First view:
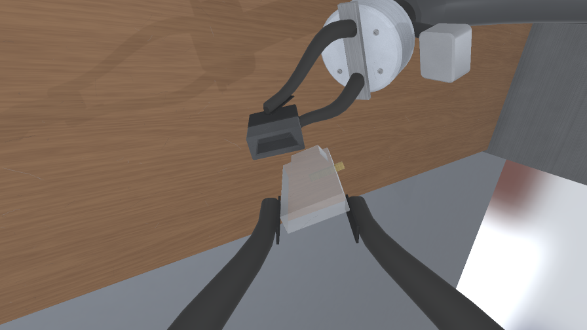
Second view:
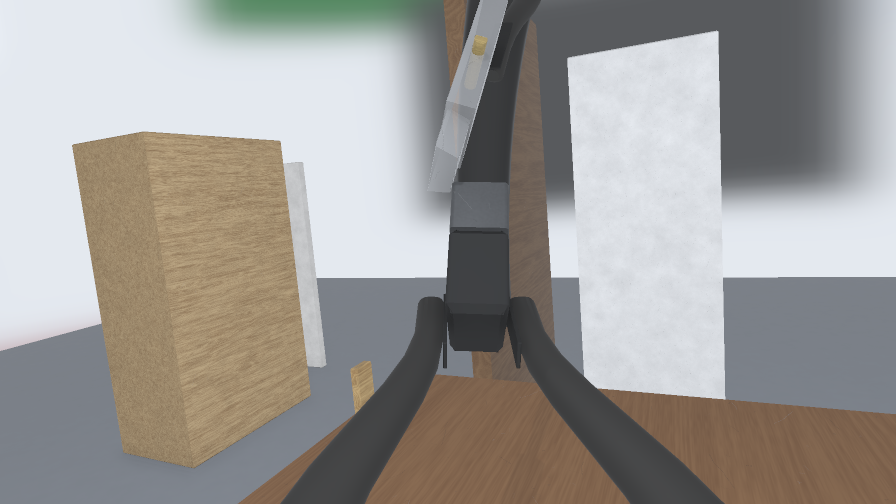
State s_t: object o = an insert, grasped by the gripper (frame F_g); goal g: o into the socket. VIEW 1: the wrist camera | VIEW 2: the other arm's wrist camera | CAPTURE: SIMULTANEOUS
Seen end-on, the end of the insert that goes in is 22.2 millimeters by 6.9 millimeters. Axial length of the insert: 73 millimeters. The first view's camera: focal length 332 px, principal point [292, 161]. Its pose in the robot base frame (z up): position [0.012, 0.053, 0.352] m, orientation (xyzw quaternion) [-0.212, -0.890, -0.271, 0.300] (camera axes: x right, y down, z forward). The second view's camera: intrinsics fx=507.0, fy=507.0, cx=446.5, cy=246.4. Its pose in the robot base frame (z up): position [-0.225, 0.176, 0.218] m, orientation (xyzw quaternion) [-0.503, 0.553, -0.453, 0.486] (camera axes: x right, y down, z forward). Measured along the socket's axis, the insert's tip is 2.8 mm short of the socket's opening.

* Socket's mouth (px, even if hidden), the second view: [479, 214]
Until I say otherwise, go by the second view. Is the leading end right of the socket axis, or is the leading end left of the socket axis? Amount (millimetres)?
Left, 11.3 mm
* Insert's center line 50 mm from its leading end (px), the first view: [311, 189]
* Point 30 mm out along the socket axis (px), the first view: [276, 169]
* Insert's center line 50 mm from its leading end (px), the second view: [479, 56]
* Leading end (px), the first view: [306, 155]
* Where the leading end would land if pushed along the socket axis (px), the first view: [306, 152]
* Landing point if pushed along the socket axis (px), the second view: [442, 181]
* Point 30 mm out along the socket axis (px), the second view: [481, 139]
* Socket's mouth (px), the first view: [275, 143]
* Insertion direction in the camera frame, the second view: [-0.05, 0.87, -0.49]
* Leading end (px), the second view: [442, 173]
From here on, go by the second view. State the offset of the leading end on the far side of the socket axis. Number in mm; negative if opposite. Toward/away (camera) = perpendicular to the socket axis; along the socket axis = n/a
-15.9
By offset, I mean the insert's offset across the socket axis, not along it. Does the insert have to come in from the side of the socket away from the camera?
No
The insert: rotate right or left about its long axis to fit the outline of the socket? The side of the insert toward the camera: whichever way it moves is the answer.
Left
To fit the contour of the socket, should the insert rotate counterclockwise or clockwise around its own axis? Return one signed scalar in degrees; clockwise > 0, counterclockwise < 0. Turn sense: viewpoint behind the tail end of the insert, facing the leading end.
11
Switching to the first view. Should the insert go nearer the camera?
Yes
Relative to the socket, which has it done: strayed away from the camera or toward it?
away
